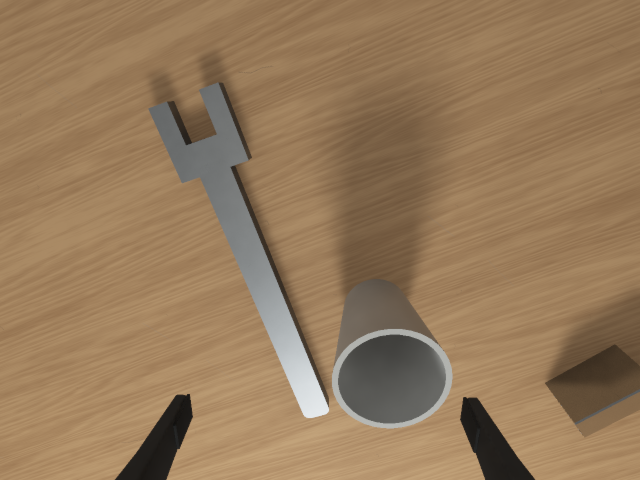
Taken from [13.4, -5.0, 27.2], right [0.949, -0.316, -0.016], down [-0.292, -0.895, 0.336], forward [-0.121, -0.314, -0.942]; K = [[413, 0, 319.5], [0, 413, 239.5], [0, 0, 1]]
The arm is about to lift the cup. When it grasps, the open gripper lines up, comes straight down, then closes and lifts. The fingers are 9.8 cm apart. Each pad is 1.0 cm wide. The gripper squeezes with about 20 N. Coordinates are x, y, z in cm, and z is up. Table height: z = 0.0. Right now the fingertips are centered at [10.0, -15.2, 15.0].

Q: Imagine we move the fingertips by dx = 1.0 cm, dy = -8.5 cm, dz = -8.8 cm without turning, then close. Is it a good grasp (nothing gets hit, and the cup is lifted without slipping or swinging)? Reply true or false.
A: false

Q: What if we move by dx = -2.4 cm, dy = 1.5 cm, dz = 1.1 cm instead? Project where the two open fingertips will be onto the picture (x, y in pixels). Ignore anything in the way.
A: [97, 413] and [390, 416]

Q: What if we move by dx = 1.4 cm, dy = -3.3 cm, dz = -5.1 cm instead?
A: [276, 377] and [472, 378]

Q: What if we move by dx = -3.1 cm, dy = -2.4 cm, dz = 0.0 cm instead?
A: [145, 471] and [396, 474]
